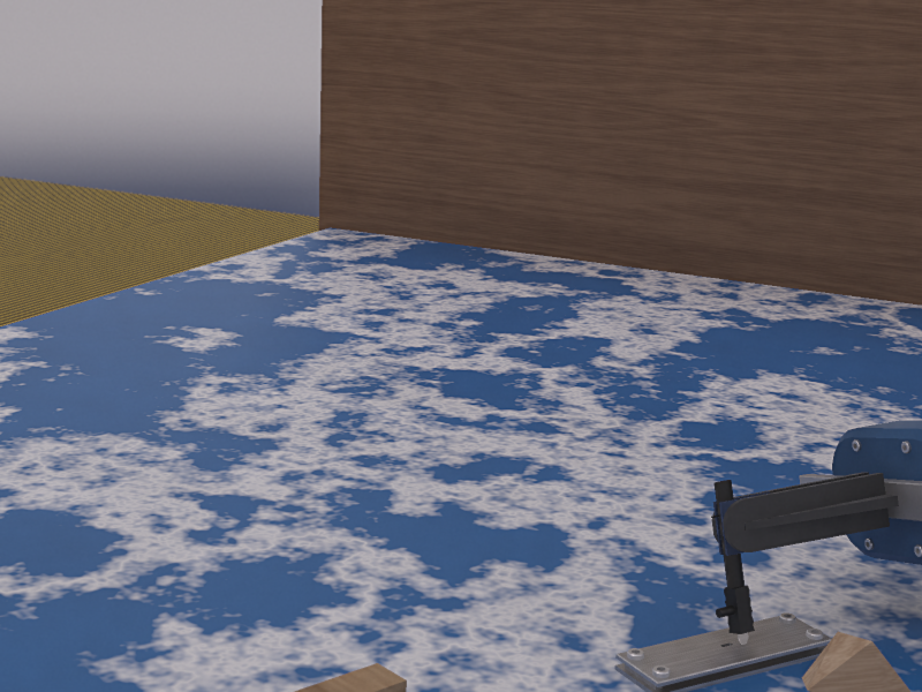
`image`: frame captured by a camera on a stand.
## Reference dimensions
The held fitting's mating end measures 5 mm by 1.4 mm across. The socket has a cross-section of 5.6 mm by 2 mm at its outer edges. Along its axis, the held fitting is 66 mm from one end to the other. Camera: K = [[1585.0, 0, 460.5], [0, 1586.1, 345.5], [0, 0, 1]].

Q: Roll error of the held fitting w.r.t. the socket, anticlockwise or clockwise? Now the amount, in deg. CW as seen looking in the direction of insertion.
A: Can't tell exactly from this view: probably between 31° clockwise and 11° anticlockwise. I'd look again from closer, or from another side.
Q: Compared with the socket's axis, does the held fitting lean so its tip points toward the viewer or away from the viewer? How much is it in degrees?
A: 12° toward
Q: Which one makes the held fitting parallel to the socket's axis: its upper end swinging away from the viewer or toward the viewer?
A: toward
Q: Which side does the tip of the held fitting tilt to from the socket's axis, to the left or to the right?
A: right
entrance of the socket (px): (726, 644)
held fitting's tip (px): (743, 644)
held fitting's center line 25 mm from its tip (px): (735, 582)
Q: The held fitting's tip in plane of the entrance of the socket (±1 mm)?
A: yes
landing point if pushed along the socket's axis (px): (743, 644)
